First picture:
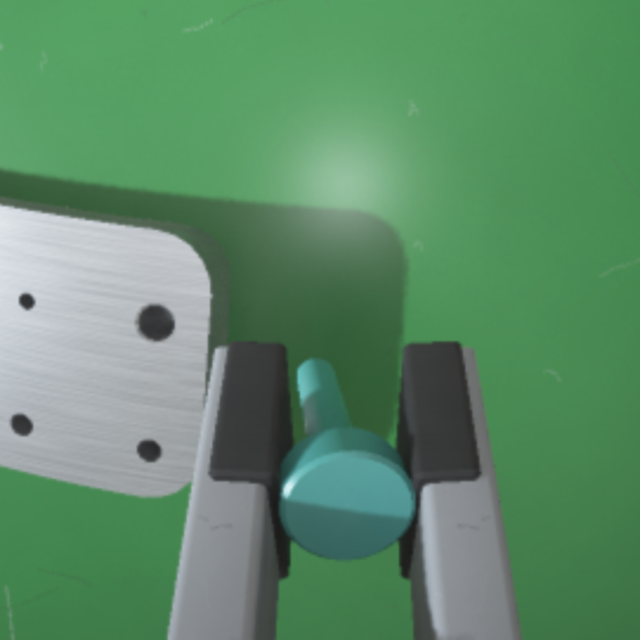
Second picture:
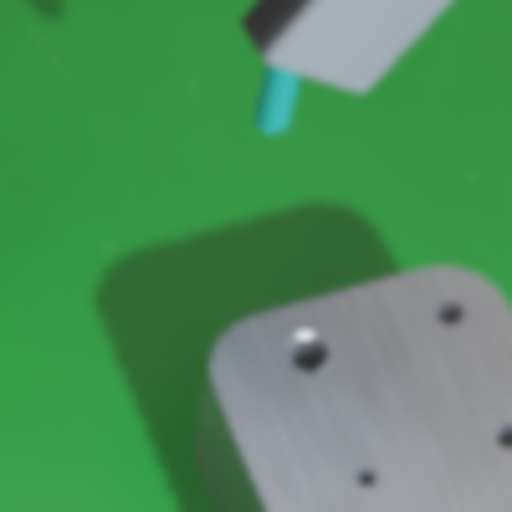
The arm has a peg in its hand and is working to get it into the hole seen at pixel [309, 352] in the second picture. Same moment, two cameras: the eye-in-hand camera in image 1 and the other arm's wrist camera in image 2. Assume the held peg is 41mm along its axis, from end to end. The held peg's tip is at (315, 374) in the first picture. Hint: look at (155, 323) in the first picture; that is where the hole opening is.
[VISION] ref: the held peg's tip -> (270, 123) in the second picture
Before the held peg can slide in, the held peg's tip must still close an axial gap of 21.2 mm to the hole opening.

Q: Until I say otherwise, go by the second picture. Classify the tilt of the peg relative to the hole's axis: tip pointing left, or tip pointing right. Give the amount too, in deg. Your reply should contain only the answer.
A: Left, 1°
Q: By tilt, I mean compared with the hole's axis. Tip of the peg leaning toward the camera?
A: Yes
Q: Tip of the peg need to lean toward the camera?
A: No
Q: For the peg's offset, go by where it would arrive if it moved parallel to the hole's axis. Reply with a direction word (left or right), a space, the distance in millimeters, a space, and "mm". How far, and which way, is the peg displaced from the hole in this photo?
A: left 14.9 mm
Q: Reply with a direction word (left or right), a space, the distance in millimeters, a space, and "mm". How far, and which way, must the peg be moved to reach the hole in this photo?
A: right 14.9 mm
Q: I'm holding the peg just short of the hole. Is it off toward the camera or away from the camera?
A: It's off away from the camera.
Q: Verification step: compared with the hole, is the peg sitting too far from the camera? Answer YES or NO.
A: YES
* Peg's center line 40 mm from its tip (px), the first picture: (347, 503)
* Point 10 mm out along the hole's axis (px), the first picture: (141, 333)
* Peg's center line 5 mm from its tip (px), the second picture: (276, 97)
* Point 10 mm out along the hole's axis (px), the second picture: (320, 315)
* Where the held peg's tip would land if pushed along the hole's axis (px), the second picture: (250, 212)
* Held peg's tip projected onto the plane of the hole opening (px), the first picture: (320, 345)
